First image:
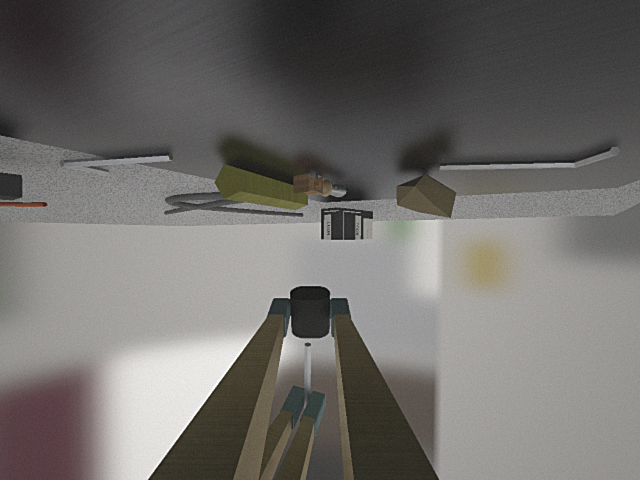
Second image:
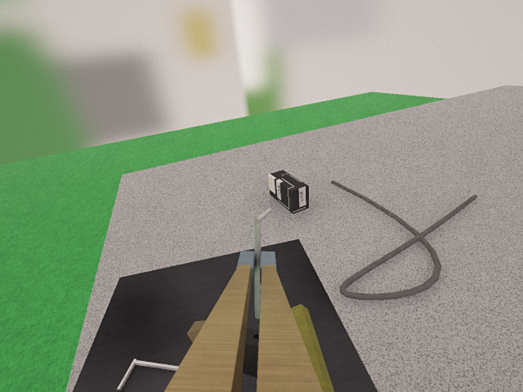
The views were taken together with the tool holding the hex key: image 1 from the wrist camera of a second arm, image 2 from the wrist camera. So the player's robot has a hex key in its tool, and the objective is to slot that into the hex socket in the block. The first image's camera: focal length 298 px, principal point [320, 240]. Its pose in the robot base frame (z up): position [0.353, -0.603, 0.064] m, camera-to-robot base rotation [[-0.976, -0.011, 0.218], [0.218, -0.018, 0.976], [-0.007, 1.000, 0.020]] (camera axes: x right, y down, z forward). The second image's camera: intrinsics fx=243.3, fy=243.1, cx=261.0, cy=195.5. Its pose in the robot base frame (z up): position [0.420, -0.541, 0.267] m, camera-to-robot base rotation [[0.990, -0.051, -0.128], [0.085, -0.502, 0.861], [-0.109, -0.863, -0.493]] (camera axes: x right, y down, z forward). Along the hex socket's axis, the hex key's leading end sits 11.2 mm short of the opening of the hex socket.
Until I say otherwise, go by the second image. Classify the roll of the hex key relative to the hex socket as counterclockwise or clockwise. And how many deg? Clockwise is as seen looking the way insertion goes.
Hard to tell from this view: somewhere between 29° clockwise and 14° counterclockwise. A closer look or another angle would help.

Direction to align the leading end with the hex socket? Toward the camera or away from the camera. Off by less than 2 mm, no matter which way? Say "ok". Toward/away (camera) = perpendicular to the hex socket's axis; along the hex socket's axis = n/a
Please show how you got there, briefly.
The second image: leading end at [257, 317], hex socket at [256, 336]
The first image: leading end at [307, 344], hex socket at [307, 331]
Let g be the gap along the axis, d the offset away from the second image's camera, and s the offset to the right in the second image
s ≈ 1.0 mm
In the second image it looks 10.6 mm out along the axis: 0.77 g + 0.64 d = 10.6
In the first image it looks 6.6 mm out along the axis: 0.78 g - 0.58 d - 0.25 s = 6.6
Solving: g = 11.1 mm, d = 3.2 mm
So: toward

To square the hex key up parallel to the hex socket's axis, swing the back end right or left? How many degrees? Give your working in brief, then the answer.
Leading end at [257, 317]
50 mm back along its center line: [257, 243]
If it were straight, that would be at [257, 242]
The difference has a component of 0.4 px right
At about 1.67 px/mm, that's 0.4 / 1.67 = 0.2 mm
Its back end leans asin(0.2 / 50) = 0° that way
So: 0°

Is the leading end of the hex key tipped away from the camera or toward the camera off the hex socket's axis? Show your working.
If it were straight, the hex key would be seen about 53° from end-on
It's seen about 51° from end-on
Its back end leans 53 - 51 = 2° toward the camera, so its leading end points away from the camera
So: away
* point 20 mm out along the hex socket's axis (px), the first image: [307, 361]
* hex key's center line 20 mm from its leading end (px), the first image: [307, 373]
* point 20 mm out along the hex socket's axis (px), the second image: [256, 307]
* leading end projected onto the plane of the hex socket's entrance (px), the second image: [257, 332]
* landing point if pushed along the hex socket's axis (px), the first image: [307, 327]
